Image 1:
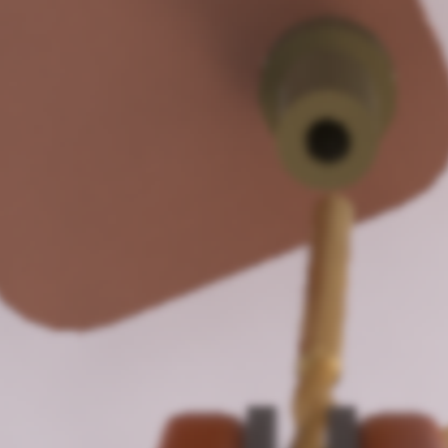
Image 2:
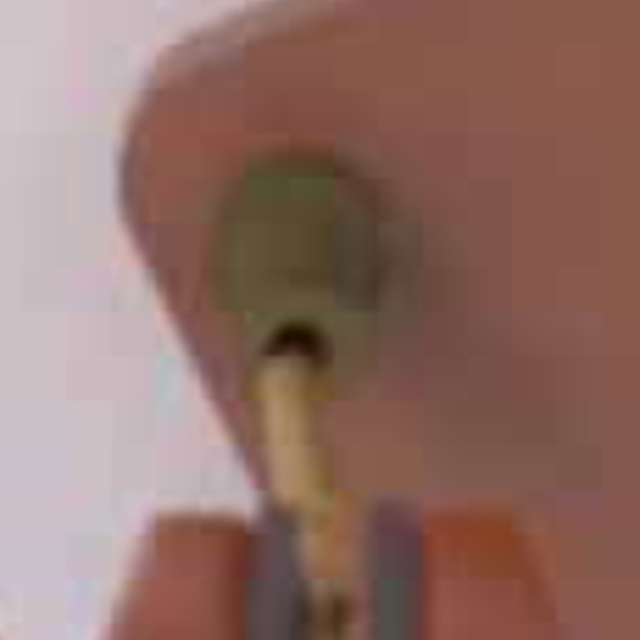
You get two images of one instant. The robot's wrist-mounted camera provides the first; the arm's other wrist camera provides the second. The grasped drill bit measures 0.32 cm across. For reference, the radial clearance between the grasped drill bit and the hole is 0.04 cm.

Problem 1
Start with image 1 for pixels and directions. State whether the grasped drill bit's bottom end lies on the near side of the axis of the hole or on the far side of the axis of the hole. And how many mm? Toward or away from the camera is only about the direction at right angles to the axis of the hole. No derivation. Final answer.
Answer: Far side, 2.9 mm
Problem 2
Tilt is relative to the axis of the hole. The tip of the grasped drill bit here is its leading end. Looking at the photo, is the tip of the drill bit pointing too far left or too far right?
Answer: It's pointing too far right.
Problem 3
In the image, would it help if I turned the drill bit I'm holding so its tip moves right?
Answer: No
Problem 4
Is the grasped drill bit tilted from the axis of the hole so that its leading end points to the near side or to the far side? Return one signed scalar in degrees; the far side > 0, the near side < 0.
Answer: -8
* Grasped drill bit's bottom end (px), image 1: [333, 211]
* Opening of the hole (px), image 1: [327, 141]
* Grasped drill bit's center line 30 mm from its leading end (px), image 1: [316, 394]
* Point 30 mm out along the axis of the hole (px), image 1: [326, 249]
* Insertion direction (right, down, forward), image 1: [0.01, -0.20, 0.98]
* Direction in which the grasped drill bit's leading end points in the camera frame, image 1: [0.05, -0.33, 0.94]
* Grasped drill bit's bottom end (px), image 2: [290, 378]
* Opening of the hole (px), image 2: [299, 353]
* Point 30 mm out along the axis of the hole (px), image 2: [301, 567]
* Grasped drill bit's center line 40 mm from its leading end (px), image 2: [323, 611]
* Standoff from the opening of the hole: 11.0 mm
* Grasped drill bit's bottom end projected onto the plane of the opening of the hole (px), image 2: [290, 310]
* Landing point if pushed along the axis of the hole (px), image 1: [333, 174]
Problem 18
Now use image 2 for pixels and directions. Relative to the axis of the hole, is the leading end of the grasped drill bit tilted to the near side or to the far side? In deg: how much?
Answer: Far side, 8°
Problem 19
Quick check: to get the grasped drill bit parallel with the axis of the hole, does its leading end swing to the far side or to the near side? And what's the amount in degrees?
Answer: Near side, 8°
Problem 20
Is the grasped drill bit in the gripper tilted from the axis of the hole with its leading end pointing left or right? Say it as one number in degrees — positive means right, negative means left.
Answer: -2
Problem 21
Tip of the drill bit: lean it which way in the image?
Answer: Right
